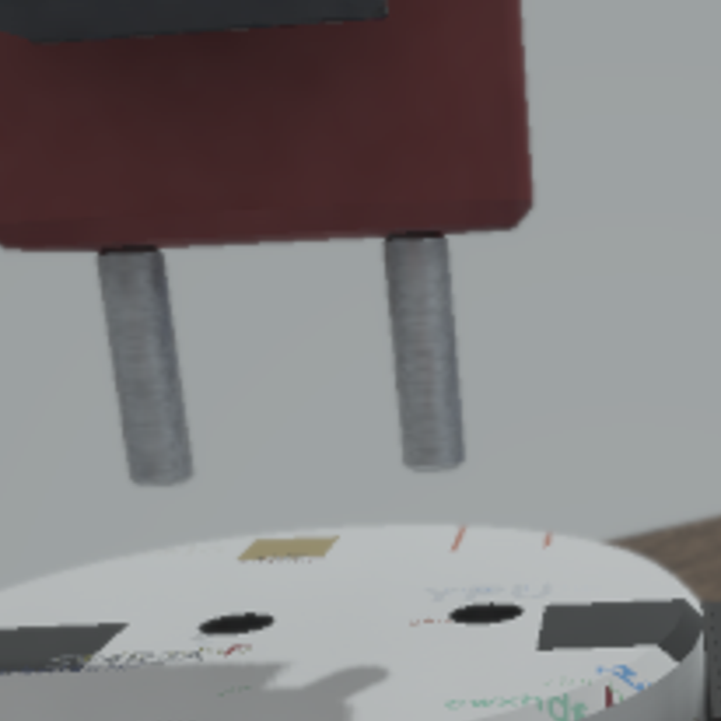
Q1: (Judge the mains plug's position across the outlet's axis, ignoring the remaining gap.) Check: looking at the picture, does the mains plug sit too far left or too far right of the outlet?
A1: Too far left

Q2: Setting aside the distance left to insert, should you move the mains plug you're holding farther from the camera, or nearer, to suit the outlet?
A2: Farther

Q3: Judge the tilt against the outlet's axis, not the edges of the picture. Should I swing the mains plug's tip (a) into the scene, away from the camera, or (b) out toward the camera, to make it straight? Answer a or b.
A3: a

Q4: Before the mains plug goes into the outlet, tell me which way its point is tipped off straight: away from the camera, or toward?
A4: Toward
